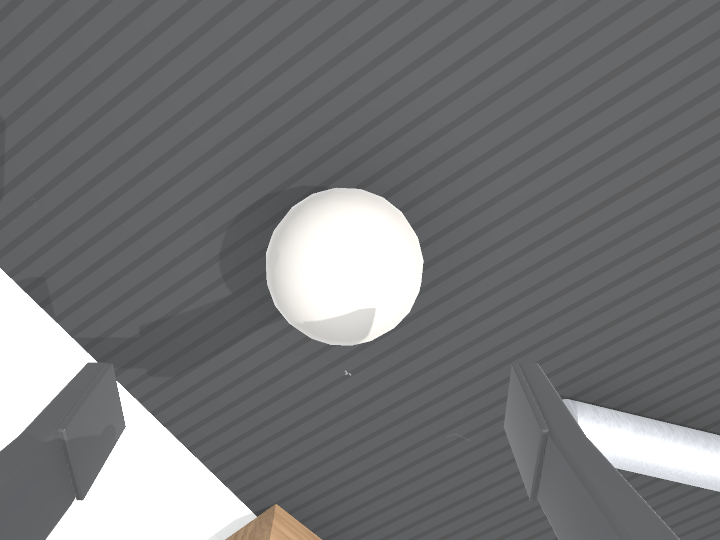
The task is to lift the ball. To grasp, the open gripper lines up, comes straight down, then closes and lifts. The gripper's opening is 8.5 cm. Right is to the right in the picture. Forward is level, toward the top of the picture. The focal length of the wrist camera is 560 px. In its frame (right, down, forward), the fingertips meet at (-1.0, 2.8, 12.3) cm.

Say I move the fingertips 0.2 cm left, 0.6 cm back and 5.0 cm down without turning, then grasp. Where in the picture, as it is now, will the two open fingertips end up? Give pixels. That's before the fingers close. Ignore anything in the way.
(180, 310) and (458, 310)

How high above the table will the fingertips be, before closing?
5.2 cm

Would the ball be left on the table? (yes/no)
yes
